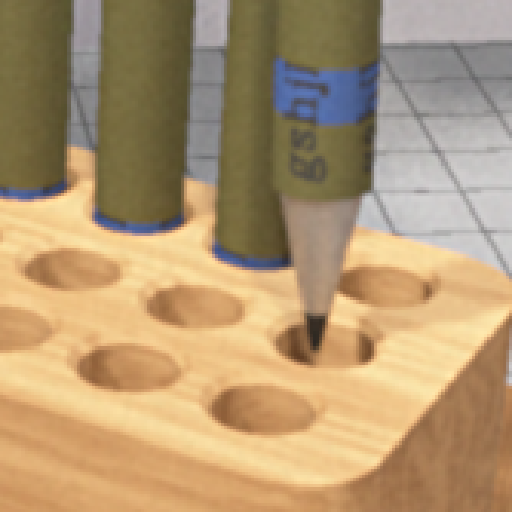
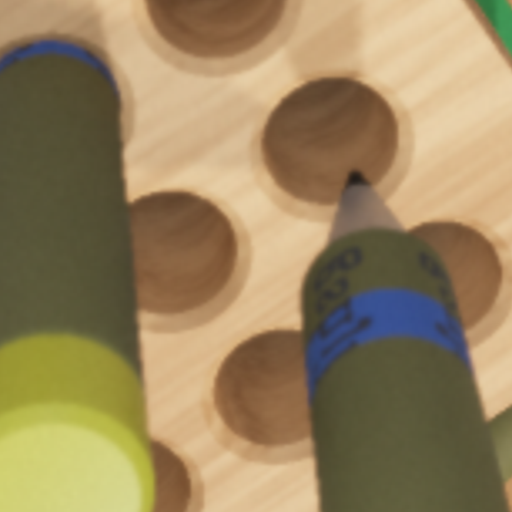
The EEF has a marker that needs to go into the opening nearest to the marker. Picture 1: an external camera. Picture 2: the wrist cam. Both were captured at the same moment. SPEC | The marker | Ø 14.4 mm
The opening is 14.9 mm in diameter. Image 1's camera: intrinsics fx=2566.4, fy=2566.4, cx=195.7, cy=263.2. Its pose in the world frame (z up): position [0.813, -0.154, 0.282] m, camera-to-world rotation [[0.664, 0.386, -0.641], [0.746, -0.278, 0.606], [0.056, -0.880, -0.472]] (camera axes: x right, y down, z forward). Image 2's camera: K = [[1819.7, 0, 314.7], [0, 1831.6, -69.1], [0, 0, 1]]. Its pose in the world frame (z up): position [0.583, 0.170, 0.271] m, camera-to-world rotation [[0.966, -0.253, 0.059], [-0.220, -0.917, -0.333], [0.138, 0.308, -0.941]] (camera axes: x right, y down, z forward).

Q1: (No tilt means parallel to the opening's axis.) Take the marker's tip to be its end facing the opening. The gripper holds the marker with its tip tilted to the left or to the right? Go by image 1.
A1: The tip is tilted to the right.
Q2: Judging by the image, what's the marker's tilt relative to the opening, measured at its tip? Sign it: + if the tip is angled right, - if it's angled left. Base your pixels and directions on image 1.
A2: 2°
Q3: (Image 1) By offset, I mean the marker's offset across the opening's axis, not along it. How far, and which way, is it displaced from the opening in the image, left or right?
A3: 1.5 mm left
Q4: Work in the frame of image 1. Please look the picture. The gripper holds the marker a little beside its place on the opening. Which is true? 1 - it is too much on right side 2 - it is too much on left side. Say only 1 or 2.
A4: 2
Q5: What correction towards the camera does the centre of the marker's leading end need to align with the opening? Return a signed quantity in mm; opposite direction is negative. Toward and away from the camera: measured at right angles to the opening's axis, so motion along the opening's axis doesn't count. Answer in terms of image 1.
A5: -3.9
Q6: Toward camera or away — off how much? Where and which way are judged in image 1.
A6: 3.9 mm toward the camera.
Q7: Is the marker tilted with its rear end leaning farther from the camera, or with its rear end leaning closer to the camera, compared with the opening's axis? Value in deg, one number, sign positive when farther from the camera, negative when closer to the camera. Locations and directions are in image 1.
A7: 4
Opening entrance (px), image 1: (326, 338)
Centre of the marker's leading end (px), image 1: (315, 349)
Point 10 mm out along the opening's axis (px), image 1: (331, 278)
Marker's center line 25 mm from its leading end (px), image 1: (322, 189)
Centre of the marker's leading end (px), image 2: (355, 176)
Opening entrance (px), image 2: (332, 147)
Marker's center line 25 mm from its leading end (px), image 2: (375, 292)
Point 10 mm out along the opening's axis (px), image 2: (347, 189)
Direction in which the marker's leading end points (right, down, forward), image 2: [-0.05, -0.31, 0.95]
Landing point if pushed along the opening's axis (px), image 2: (354, 175)
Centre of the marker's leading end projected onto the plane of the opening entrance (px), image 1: (314, 350)
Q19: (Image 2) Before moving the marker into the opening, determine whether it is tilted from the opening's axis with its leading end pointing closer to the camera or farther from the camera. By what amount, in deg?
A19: 2° farther
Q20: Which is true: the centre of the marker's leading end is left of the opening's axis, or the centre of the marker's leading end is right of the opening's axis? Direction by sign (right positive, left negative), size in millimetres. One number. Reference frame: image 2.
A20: 1.2
